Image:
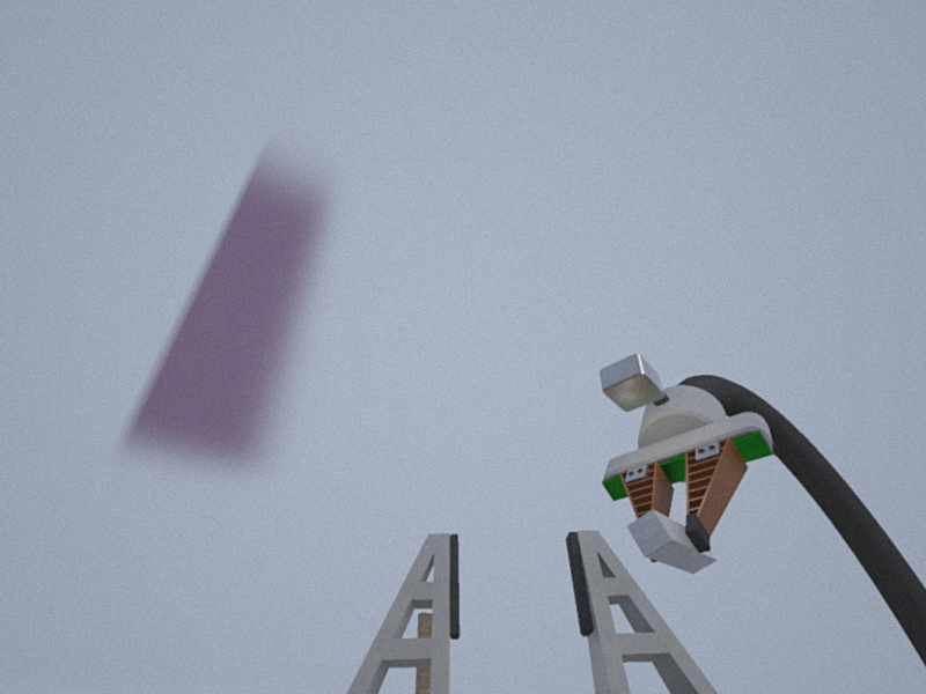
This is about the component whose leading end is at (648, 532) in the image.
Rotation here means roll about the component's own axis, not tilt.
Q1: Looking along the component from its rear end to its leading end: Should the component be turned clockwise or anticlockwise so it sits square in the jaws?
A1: anticlockwise
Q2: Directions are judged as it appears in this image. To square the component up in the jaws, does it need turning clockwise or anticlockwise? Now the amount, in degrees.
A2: clockwise, 18 degrees
